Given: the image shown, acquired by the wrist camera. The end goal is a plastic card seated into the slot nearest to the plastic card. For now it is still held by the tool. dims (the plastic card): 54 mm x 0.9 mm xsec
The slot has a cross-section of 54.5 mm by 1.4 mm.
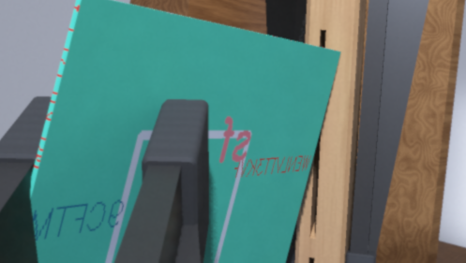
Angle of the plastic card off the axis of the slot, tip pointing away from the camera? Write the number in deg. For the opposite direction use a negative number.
9
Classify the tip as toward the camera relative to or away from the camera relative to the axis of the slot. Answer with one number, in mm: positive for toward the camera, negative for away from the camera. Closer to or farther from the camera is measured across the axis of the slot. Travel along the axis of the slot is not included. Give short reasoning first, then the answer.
Tip at [311, 158], slot at [317, 137]
Gap along the axis ≈ 5.4 mm
Pushed straight in, it lands at [314, 151]
Its miss has a component of 14.2 px away from the camera
Scale that way ≈ 3.78 px/mm
Offset = 14.2 / 3.78 = 3.8 mm
Answer: -3.8
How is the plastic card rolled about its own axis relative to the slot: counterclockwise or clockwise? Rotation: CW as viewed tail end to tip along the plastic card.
clockwise
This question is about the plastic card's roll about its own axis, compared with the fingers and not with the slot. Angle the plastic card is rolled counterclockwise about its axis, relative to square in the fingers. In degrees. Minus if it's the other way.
-16
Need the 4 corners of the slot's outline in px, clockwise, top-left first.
[320, 33], [325, 33], [315, 235], [310, 234]
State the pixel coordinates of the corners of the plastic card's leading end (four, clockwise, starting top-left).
[336, 56], [340, 57], [286, 259], [283, 258]
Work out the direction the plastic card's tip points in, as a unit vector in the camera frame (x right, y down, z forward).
[0.50, 0.11, 0.86]
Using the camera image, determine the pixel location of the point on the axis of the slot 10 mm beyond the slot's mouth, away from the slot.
[312, 150]
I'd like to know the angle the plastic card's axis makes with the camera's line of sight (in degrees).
27 degrees
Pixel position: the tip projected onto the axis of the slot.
[315, 144]
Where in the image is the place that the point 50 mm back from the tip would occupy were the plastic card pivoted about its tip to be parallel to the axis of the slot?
[275, 255]
